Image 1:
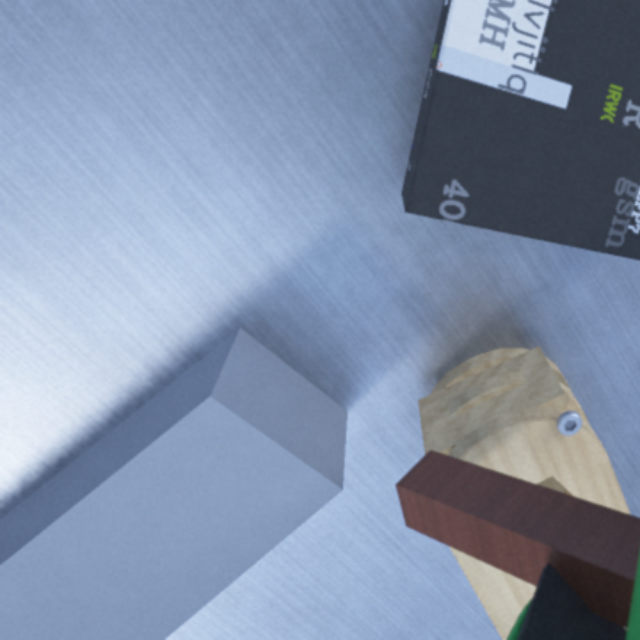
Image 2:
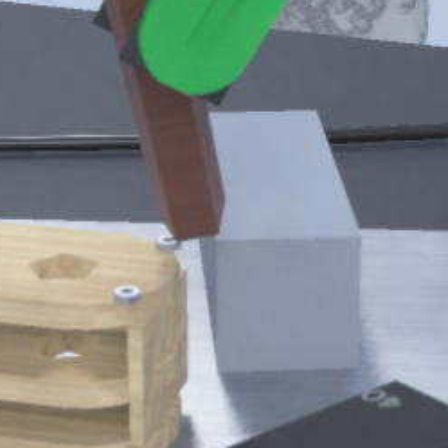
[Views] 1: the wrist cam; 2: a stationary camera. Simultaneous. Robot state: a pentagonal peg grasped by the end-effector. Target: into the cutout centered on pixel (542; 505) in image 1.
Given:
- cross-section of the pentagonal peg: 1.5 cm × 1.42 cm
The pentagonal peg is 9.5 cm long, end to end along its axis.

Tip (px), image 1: (428, 488)
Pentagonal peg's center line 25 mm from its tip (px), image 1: (511, 520)
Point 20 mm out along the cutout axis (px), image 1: (564, 566)
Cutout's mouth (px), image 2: (63, 267)
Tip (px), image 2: (193, 215)
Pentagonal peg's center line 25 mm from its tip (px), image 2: (177, 142)
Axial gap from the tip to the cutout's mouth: 7.2 mm
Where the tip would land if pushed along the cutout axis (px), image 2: (193, 246)
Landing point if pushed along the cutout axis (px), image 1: (425, 467)

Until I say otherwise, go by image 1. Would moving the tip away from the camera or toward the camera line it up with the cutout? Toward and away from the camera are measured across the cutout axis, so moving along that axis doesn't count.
Away

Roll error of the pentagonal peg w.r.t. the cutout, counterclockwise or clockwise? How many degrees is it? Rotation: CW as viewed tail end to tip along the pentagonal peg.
4 deg counterclockwise

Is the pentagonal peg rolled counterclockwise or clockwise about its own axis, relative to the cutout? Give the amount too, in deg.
4 deg counterclockwise

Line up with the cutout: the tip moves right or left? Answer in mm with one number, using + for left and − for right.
-21.9

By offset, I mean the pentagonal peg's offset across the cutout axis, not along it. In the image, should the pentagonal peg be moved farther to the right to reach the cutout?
Yes

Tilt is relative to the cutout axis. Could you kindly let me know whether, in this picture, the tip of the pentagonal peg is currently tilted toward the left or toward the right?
The tip is tilted toward the left.

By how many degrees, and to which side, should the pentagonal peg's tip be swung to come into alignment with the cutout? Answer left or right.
33 degrees, right

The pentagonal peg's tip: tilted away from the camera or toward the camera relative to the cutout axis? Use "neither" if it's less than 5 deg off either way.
Away
